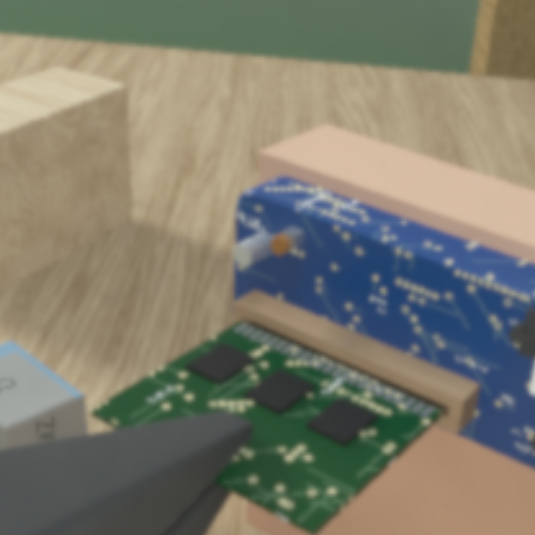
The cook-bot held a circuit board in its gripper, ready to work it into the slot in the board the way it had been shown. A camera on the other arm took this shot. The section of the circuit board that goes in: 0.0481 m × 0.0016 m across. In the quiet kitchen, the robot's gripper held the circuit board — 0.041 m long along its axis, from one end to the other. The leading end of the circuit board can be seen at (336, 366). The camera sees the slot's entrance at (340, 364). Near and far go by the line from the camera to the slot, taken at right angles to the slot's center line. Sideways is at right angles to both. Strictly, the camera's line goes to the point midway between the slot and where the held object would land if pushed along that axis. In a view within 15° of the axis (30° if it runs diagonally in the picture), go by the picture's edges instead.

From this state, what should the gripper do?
It's lined up and straight, so guide it straight in.
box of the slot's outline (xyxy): [242, 316, 449, 417]
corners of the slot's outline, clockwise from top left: (243, 316), (449, 407), (447, 417), (242, 327)
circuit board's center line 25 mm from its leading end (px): (255, 425)
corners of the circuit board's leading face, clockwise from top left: (242, 320), (440, 409), (439, 416), (242, 327)
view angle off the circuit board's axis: 45°
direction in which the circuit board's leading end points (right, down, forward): [0.53, -0.40, 0.74]
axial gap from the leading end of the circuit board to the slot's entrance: 2 mm
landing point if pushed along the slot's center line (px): (340, 363)
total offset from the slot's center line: 0 mm
